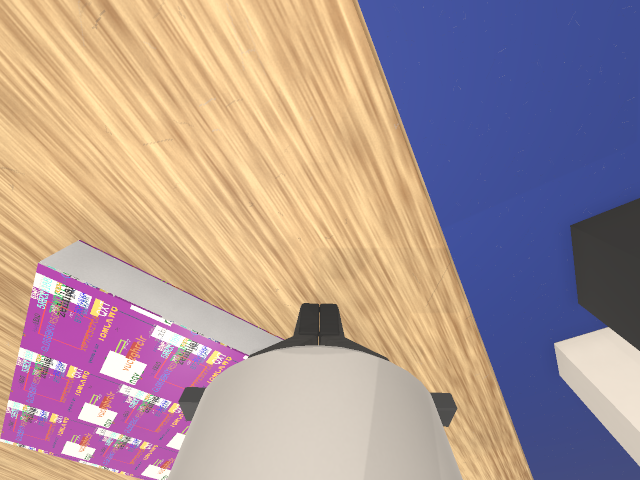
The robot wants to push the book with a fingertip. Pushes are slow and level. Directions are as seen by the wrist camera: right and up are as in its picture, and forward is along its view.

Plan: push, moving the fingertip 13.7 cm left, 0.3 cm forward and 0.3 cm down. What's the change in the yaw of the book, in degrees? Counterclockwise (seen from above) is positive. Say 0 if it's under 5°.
25

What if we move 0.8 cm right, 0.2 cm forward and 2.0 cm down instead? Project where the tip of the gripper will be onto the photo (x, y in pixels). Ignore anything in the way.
[335, 347]

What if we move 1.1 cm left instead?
[297, 312]

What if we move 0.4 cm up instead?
[319, 304]
